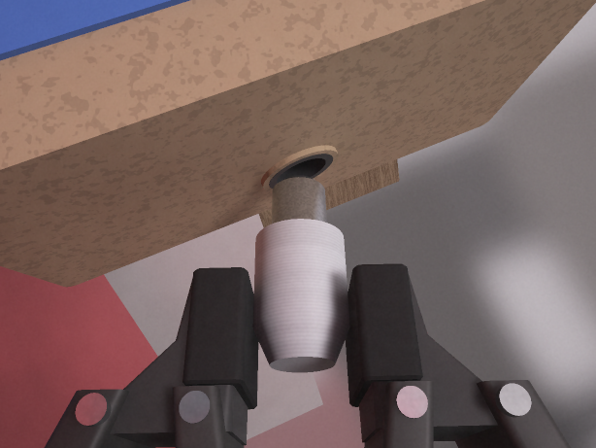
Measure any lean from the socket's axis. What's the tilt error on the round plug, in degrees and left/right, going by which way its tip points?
18.6° right
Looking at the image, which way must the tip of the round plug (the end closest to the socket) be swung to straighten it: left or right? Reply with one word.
left
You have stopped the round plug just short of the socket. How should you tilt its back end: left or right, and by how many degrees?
Right, 18.6°
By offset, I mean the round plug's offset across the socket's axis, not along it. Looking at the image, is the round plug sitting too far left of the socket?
Yes
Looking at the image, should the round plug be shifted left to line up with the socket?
No
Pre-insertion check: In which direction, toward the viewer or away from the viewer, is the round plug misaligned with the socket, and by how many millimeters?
Toward the viewer, 2.4 mm
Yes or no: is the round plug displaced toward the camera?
Yes
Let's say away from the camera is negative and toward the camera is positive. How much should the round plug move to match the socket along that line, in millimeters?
-2.4 mm
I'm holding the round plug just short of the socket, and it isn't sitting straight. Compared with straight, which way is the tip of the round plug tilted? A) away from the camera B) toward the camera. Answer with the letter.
A
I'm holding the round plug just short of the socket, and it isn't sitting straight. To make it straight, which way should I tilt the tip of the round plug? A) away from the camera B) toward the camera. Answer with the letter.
B
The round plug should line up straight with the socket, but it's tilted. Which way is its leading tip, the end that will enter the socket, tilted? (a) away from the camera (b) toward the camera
a
